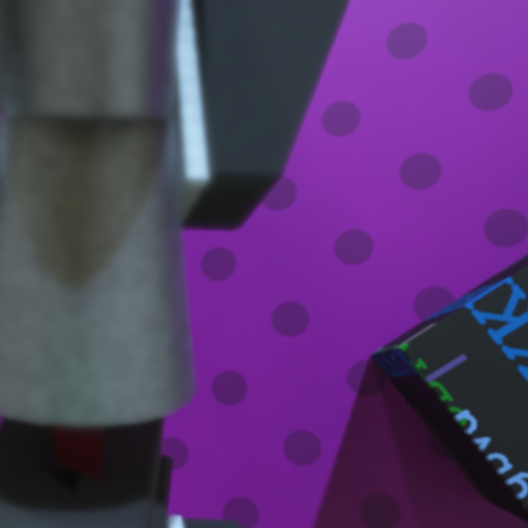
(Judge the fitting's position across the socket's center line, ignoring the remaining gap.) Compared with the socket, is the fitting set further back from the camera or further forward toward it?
Further forward

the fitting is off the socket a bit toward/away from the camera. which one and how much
toward, 2 mm

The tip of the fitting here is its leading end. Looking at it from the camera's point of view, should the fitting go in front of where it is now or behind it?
behind

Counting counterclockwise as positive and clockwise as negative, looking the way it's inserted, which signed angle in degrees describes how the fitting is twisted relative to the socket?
18°
